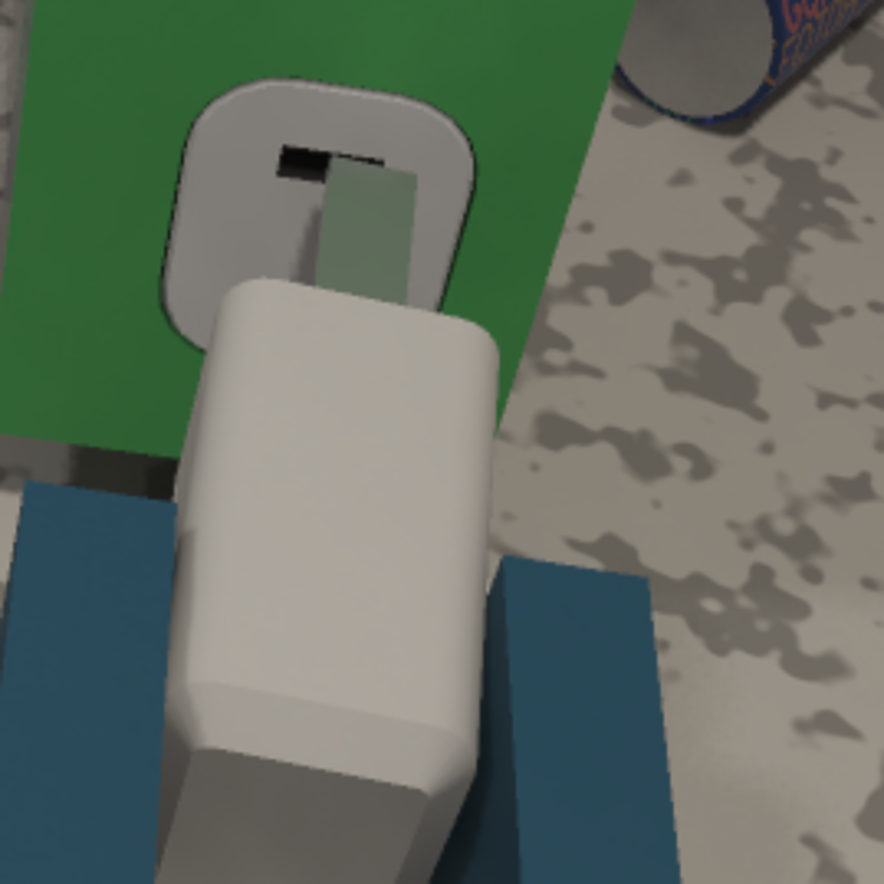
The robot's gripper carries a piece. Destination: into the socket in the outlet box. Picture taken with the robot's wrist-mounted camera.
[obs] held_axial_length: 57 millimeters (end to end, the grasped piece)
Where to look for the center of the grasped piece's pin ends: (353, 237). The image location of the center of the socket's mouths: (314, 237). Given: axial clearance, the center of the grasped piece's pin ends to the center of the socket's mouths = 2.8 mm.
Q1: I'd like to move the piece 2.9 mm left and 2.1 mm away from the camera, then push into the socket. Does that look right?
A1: Not yet. Tilt the piece's back end 4 deg right, pivoting on its leading end. Then make that move, and push it straight in.
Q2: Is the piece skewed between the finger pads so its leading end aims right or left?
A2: Right
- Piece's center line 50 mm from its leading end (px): (293, 767)
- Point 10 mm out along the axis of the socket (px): (313, 324)
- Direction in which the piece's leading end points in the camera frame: [0.11, -0.77, 0.62]
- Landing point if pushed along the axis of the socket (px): (352, 214)
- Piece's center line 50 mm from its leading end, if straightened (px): (355, 752)
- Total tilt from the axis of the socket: 5 deg
